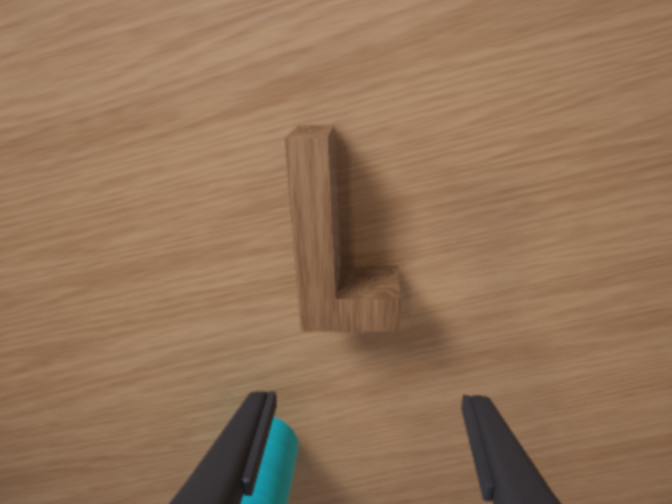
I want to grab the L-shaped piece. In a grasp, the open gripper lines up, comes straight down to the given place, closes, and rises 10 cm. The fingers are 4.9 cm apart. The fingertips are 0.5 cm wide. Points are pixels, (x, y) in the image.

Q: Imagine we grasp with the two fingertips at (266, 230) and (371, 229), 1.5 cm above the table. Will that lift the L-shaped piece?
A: Yes.
